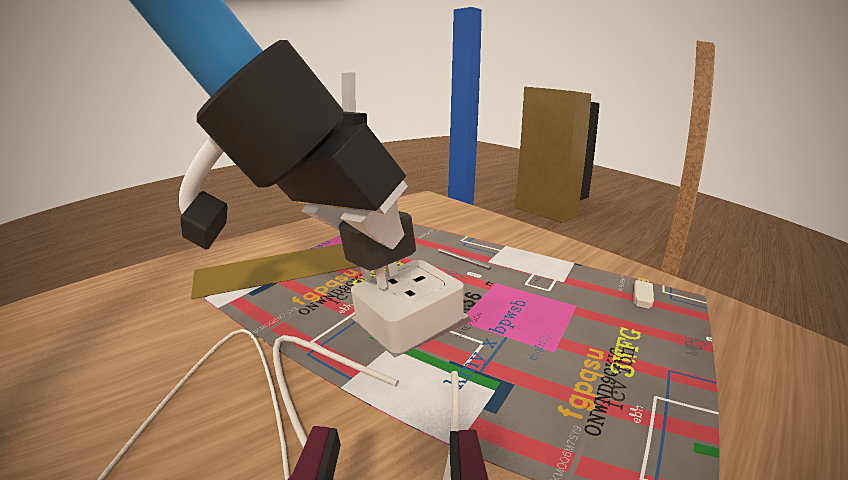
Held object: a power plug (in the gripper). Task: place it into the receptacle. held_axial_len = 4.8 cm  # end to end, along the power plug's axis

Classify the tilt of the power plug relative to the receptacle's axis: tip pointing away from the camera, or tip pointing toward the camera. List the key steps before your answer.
Tip at (384,278)
20 mm back along its center line: (380,254)
If it were straight, that would be at (382,255)
The difference has a component of 1.5 px away from the camera
At about 0.63 px/mm, that's 1.5 / 0.63 = 2.4 mm
Its rear end leans asin(2.4 / 20) = 7° that way, so its tip points toward the camera
Answer: Toward
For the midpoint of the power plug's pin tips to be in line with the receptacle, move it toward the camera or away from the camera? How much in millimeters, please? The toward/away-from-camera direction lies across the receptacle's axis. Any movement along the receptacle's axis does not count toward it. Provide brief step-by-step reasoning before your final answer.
Tip at (384,278), receptacle at (411,282)
Gap along the axis ≈ 2.9 mm
Pushed straight in, it lands at (385,281)
Its miss has a component of 3.1 px away from the camera
Scale that way ≈ 0.69 px/mm
Offset = 3.1 / 0.69 = 4.5 mm
Answer: 4.5 mm toward
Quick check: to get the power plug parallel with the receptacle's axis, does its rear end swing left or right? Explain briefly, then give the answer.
Tip at (384,278)
20 mm back along its center line: (380,254)
If it were straight, that would be at (382,255)
The difference has a component of 1.8 px left
At about 1.36 px/mm, that's 1.8 / 1.36 = 1.3 mm
Its rear end leans asin(1.3 / 20) = 4° that way, so its tip points right
Answer: Right
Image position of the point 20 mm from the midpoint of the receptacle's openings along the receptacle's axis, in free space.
(409,259)
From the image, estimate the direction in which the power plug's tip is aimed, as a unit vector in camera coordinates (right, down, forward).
[0.13, 0.94, 0.33]
